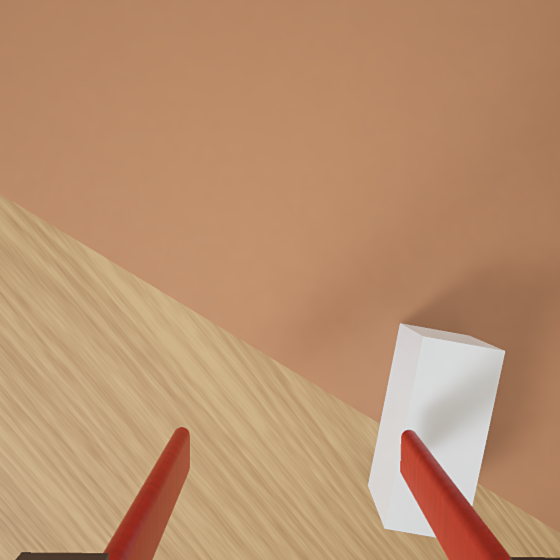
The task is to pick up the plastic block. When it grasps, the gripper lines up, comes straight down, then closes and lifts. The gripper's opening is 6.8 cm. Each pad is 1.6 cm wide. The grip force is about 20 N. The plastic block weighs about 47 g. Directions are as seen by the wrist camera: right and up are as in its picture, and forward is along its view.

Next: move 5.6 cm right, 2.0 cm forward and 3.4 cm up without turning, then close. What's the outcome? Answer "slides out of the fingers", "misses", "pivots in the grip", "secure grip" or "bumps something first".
secure grip

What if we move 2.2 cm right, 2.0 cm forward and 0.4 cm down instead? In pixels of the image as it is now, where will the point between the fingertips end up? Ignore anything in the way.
(352, 439)

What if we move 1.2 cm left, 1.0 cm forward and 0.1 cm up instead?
(258, 436)
